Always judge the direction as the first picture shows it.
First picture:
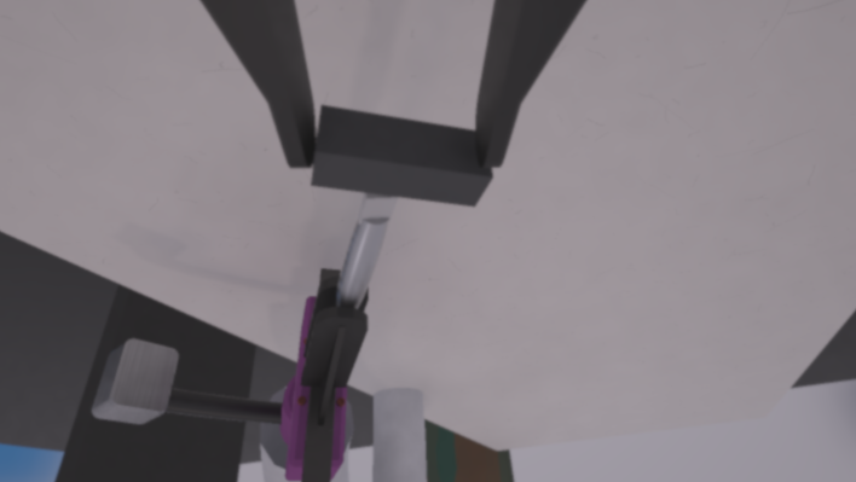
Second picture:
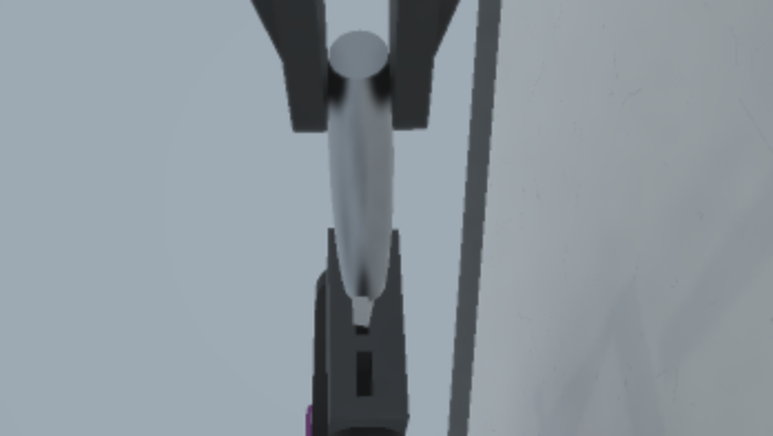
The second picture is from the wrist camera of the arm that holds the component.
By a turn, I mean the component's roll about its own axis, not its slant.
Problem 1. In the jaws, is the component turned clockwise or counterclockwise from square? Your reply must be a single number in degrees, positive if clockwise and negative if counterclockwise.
-12
